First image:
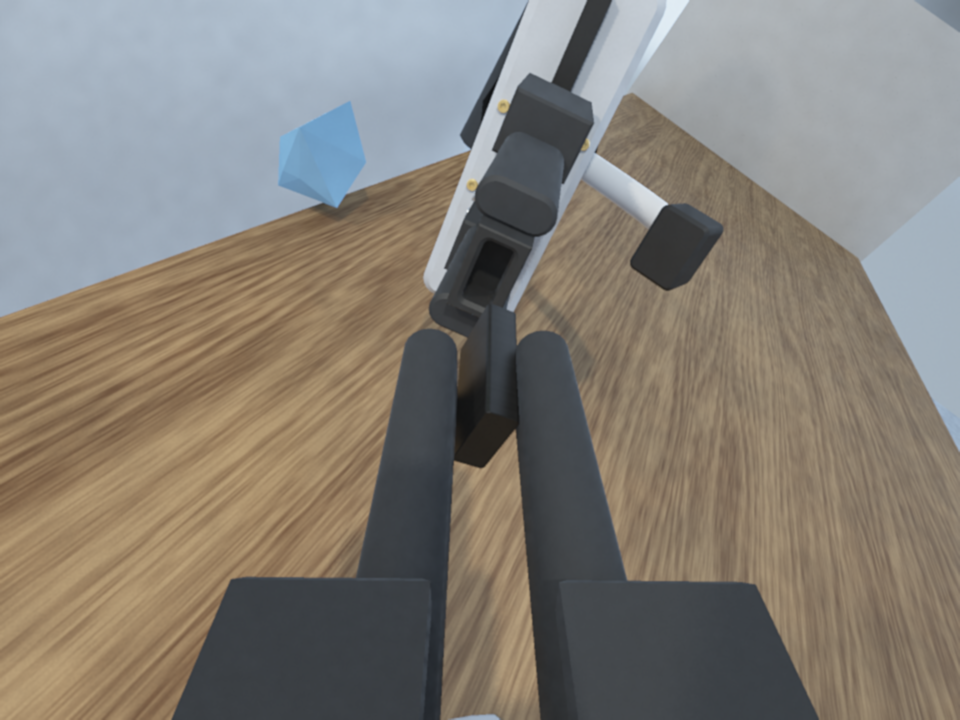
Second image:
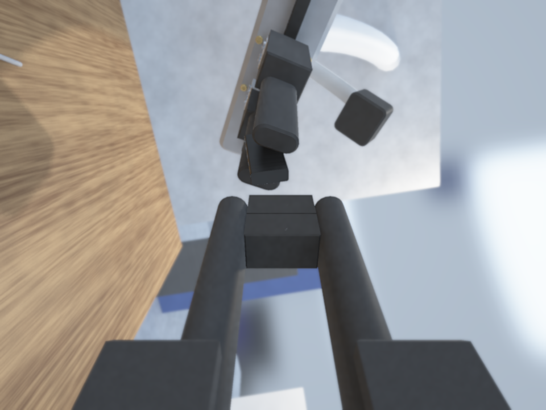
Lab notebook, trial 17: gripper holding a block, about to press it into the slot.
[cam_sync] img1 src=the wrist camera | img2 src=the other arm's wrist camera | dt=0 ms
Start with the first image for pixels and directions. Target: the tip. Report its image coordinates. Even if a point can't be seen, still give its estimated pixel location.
x=487, y=333
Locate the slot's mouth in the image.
x=487, y=276
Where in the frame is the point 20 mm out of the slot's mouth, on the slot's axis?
x=473, y=314
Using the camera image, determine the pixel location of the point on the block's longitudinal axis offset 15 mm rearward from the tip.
x=486, y=383
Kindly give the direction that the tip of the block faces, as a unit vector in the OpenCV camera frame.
[0.03, -0.69, 0.73]
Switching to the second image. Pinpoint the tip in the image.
x=269, y=177
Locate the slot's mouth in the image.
x=280, y=210
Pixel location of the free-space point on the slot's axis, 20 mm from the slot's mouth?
x=279, y=184
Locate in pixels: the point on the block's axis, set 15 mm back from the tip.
x=265, y=156
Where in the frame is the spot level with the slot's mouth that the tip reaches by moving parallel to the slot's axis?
x=269, y=199
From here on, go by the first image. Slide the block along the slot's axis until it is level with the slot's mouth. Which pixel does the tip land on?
x=497, y=298
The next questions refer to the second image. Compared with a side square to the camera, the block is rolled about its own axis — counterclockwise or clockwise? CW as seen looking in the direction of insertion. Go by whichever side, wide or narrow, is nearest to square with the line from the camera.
counterclockwise
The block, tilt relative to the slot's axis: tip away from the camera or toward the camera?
away
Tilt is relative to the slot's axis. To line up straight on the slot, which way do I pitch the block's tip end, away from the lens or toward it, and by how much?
Toward the lens, 11.4°
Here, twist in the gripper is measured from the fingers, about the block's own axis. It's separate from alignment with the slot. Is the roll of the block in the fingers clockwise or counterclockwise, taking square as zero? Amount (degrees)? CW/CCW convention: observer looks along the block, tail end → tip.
23.4° clockwise
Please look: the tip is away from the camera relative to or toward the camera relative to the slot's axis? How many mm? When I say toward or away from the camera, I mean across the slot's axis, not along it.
5 mm toward
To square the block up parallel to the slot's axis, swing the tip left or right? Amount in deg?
8.3° left
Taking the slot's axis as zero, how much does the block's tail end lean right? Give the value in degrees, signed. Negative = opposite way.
-8.3
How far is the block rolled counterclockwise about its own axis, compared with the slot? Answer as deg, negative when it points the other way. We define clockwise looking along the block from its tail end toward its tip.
-3.3
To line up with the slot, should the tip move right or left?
right
